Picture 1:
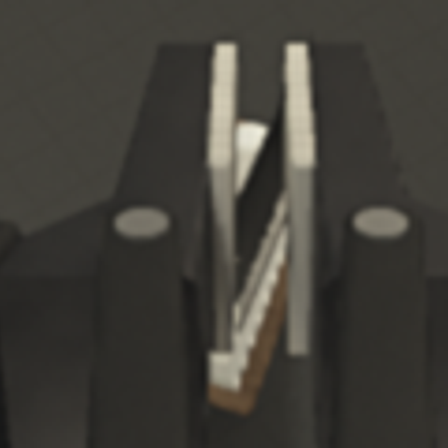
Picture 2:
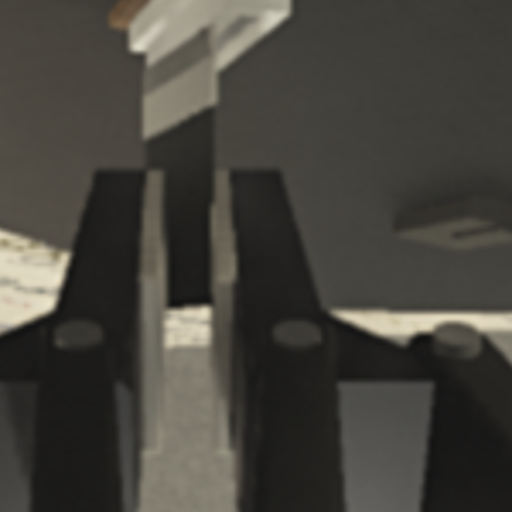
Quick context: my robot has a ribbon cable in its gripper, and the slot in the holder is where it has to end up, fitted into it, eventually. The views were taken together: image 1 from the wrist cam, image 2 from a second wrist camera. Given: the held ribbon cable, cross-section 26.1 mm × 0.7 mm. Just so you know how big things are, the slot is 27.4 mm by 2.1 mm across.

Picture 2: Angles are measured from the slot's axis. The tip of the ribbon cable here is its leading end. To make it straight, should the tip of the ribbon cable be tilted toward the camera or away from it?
The tip should be tilted 4° away from the camera.

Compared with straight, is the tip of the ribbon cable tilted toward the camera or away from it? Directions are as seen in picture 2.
The tip is tilted 4° toward the camera.

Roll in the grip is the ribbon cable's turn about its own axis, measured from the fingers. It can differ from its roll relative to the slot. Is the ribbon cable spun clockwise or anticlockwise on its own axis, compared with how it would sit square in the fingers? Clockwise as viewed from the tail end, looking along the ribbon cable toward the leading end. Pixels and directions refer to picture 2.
Clockwise

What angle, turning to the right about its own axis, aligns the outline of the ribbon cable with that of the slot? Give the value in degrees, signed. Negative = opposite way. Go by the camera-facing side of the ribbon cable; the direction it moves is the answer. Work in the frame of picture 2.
-2

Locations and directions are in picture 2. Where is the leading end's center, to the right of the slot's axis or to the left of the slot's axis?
Left

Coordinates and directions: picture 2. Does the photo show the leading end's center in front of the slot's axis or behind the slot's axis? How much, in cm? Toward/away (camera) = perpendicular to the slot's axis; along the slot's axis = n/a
In front, 0.3 cm

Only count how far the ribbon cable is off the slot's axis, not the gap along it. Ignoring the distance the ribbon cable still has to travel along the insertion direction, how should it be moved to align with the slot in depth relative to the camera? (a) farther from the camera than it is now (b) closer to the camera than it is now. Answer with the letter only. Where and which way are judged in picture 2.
a

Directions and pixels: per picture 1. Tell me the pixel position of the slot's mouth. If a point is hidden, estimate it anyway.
(237, 233)

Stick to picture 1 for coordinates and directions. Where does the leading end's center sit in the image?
(271, 251)

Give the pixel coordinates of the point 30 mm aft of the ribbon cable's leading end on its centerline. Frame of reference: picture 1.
(272, 138)

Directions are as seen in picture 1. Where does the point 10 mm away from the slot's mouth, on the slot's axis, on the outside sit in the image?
(237, 203)

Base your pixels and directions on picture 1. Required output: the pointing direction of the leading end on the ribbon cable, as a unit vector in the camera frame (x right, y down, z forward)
[0.00, 0.51, 0.86]

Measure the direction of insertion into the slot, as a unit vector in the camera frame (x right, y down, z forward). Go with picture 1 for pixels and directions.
[-0.01, 0.45, 0.89]

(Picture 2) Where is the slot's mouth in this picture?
(211, 49)

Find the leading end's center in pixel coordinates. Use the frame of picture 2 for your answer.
(177, 48)

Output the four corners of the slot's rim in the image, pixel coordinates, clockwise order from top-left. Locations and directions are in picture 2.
(172, 76), (241, 16), (257, 18), (186, 78)

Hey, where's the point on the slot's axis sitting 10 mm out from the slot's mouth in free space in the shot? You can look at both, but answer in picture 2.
(211, 122)

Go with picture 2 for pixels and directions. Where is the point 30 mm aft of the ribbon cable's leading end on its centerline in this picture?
(177, 275)

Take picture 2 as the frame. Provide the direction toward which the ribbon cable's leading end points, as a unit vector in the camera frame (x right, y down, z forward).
[0.00, -1.00, 0.07]

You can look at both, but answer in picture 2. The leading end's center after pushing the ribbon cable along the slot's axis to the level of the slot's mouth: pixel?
(177, 41)

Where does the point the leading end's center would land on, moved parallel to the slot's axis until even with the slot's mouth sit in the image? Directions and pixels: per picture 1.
(270, 254)

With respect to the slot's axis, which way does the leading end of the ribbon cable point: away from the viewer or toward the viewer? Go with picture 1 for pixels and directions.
Toward

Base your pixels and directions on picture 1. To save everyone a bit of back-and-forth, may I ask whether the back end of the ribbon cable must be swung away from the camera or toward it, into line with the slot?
Toward
